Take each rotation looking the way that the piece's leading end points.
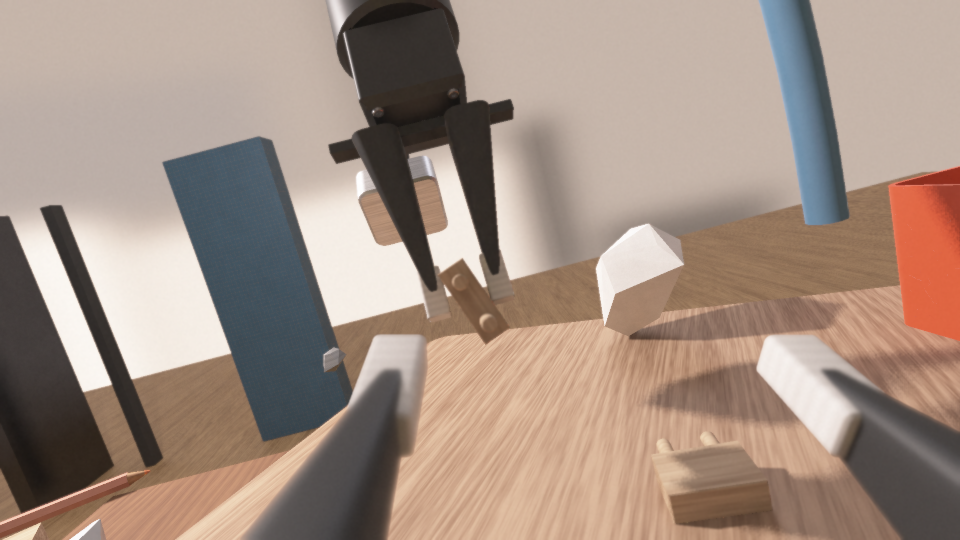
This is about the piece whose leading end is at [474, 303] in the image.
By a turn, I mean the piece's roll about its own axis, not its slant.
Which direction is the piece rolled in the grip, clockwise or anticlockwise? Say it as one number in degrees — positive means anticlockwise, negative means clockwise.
-19
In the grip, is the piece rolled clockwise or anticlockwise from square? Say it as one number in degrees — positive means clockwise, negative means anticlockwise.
+19
